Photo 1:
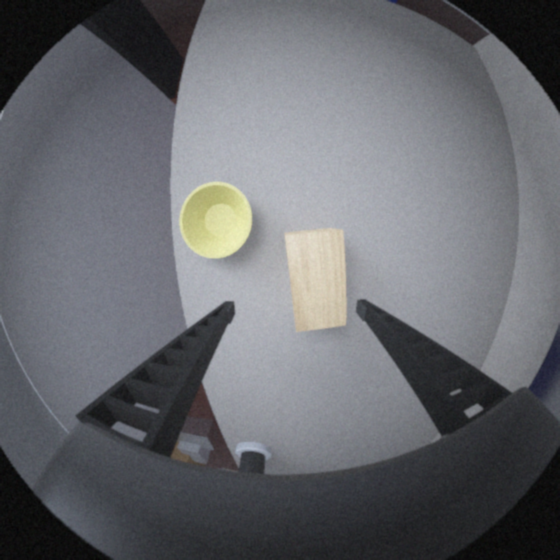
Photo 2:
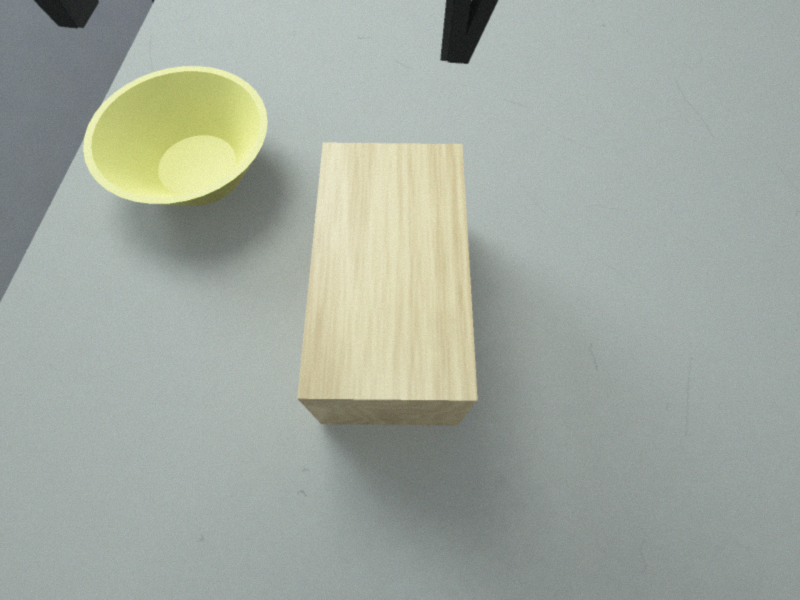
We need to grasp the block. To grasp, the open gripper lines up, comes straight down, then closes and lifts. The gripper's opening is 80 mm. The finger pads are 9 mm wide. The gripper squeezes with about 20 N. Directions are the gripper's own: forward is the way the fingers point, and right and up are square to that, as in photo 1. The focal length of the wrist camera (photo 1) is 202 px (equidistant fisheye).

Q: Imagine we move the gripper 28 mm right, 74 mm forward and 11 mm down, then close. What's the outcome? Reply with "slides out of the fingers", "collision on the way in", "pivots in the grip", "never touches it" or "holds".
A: never touches it
